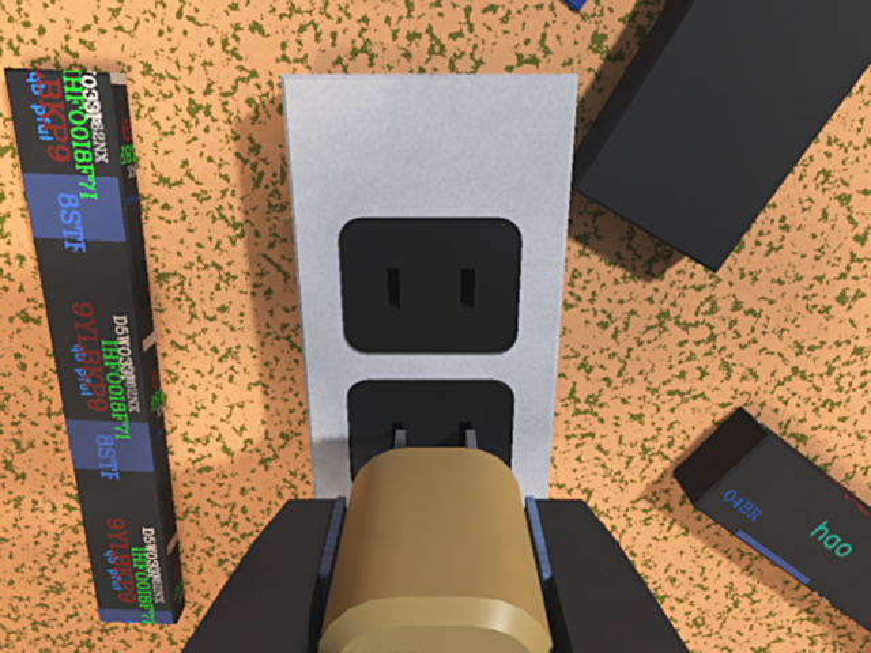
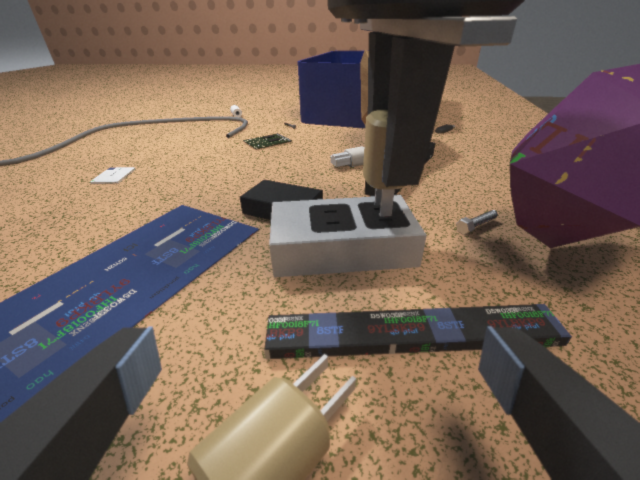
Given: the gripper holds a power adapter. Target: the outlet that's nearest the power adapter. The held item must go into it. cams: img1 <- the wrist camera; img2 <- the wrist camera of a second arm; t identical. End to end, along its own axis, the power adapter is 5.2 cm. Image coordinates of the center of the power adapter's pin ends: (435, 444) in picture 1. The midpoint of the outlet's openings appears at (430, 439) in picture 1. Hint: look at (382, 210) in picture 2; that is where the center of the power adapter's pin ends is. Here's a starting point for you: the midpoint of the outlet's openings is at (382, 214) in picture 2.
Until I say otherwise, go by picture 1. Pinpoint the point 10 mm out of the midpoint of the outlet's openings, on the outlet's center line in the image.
(430, 469)
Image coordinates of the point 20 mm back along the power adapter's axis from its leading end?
(435, 512)
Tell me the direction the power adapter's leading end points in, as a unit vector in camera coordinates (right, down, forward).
[0.00, -0.35, 0.94]
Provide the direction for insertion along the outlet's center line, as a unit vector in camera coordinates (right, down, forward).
[0.00, -0.35, 0.94]
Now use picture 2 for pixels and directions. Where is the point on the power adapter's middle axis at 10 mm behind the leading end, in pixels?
(384, 194)
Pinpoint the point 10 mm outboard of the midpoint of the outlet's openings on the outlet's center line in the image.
(384, 198)
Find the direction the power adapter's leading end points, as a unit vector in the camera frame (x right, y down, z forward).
[0.02, 0.82, 0.57]
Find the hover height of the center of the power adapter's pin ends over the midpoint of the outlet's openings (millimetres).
1.8
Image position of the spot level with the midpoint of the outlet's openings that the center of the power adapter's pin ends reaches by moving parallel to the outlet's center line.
(382, 213)
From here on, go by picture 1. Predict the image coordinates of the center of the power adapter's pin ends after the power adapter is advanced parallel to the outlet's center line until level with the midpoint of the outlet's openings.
(435, 439)
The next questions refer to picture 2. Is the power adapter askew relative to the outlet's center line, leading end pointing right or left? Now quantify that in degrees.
0°
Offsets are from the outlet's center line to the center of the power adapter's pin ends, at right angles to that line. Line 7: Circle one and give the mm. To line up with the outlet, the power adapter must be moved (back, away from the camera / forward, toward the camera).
Forward, toward the camera, 0.9 mm
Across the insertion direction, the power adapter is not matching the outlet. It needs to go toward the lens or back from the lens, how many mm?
Toward the lens, 0.9 mm.
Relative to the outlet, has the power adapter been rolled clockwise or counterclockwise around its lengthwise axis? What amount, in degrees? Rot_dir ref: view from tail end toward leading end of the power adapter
0°
